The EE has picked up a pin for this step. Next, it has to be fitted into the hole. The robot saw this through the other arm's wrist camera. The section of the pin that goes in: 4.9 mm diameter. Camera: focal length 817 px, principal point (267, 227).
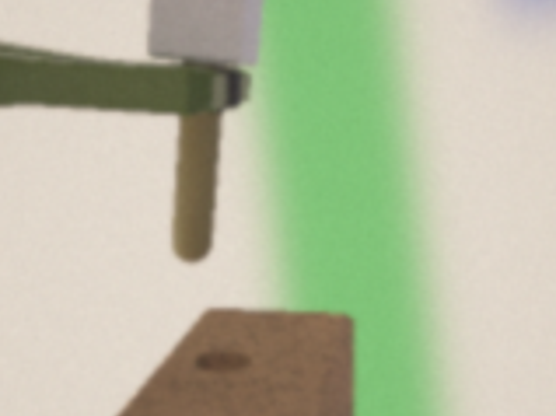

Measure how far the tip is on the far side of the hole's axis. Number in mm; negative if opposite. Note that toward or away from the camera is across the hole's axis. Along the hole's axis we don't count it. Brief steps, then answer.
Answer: Tip at (190, 262), hole at (223, 361)
Gap along the axis ≈ 11.8 mm
Pushed straight in, it lands at (193, 360)
Its miss has a component of 2.1 px farther from the camera
Scale that way ≈ 3.01 px/mm
Offset = 2.1 / 3.01 = 0.7 mm
=> +0.7

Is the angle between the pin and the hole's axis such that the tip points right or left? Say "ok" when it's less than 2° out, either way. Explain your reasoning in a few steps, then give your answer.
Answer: Tip at (190, 262)
20 mm back along its center line: (202, 87)
If it were straight, that would be at (185, 86)
The difference has a component of 17.7 px right
At about 9.07 px/mm, that's 17.7 / 9.07 = 2.0 mm
Its tail end leans asin(2.0 / 20) = 6° that way, so its tip points left
=> left

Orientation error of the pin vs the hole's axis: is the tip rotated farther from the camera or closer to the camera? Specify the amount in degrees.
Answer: 0°

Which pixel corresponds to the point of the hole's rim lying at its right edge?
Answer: (252, 359)

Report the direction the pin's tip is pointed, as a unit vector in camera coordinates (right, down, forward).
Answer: [-0.09, 0.98, 0.18]

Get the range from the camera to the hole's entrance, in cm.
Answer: 9.8 cm

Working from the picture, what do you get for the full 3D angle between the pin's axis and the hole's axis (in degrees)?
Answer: 6°
